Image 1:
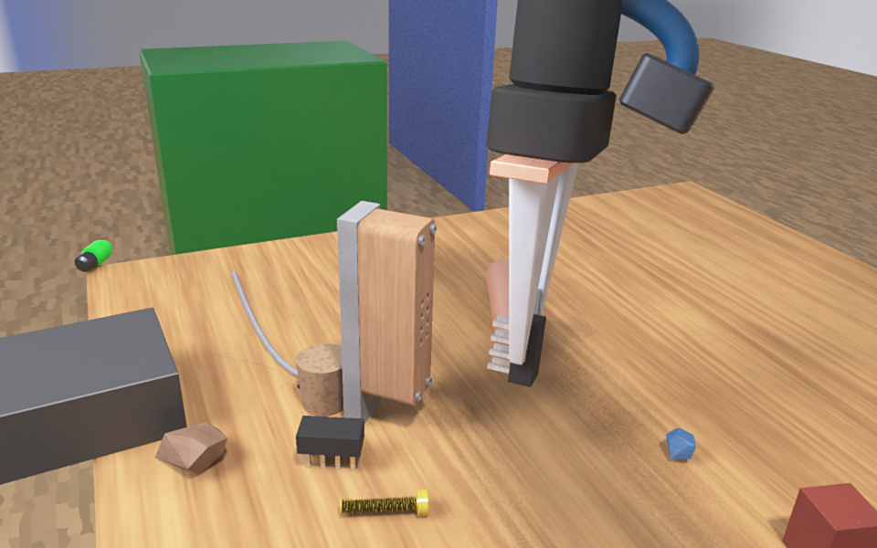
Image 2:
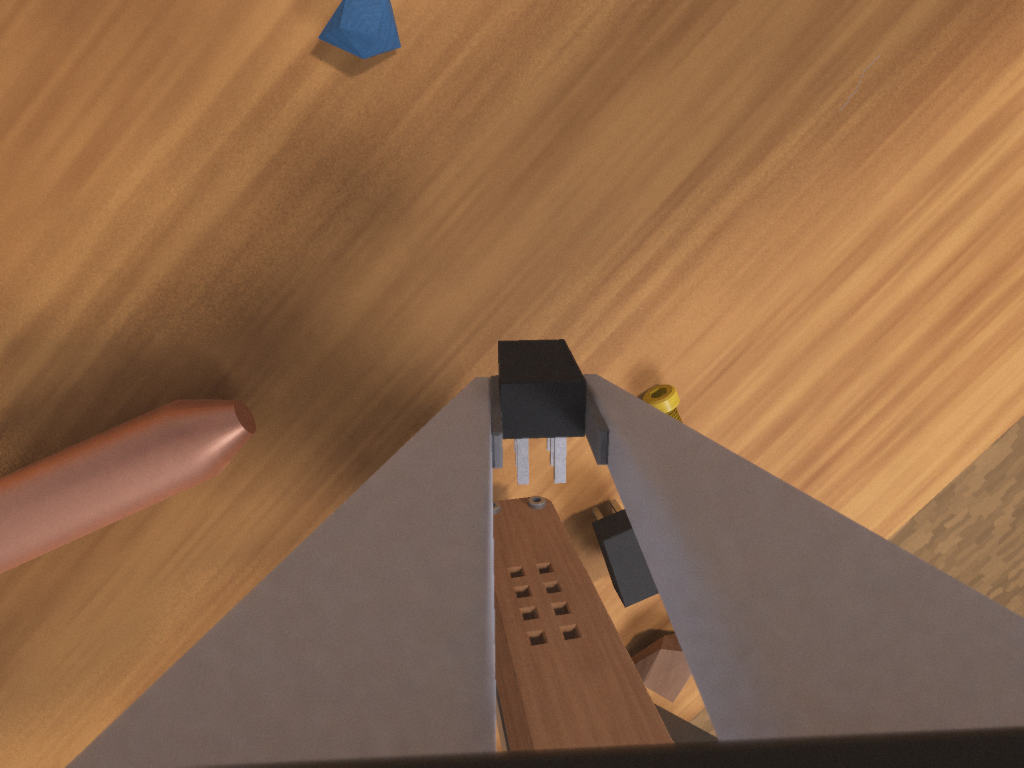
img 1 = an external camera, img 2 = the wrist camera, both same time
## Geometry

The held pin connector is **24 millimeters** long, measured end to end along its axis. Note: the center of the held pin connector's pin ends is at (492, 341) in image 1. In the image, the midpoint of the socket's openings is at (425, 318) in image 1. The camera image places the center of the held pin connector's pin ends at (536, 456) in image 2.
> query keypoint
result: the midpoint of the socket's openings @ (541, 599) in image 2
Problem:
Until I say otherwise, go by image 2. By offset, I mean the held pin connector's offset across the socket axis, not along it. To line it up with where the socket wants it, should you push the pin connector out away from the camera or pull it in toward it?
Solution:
Pull in
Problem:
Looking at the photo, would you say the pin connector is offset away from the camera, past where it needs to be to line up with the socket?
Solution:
Yes
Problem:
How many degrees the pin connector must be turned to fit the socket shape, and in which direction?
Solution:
9° counterclockwise
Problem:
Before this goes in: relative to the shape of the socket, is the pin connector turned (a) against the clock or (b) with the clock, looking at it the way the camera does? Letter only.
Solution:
b
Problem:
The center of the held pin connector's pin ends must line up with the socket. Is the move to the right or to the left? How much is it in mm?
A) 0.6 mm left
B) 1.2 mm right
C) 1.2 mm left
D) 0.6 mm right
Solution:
B
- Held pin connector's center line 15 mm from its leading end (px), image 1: (520, 347)
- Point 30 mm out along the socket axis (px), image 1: (478, 330)
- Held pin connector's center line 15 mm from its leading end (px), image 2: (536, 397)
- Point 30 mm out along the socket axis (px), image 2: (541, 495)
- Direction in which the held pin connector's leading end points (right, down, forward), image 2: [0.01, 0.95, 0.33]
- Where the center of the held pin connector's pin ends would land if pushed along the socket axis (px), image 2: (536, 587)
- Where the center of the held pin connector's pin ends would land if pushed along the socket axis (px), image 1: (425, 326)
